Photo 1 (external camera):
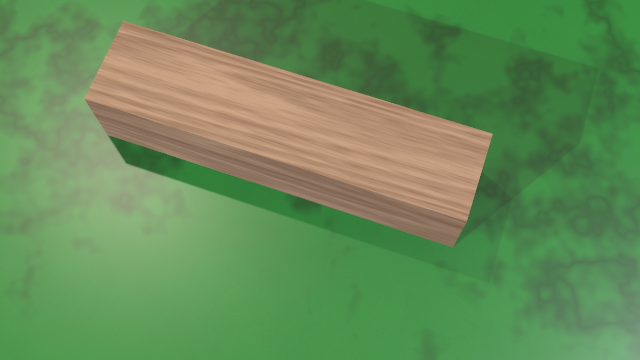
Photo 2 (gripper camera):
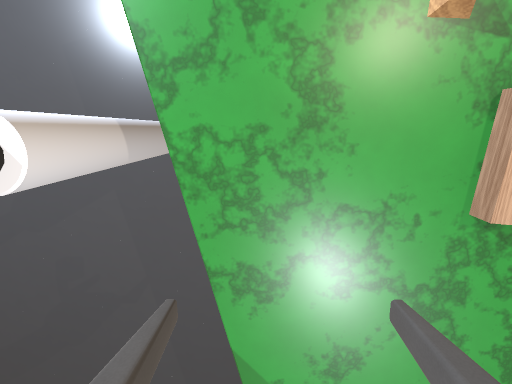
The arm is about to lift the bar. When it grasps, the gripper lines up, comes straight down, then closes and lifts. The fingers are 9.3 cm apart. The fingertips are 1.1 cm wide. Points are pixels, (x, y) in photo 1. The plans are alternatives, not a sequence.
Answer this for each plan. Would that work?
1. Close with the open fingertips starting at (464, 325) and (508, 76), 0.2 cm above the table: No.
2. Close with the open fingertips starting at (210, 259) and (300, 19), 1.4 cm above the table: Yes.
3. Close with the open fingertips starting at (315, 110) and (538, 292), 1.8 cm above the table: No.
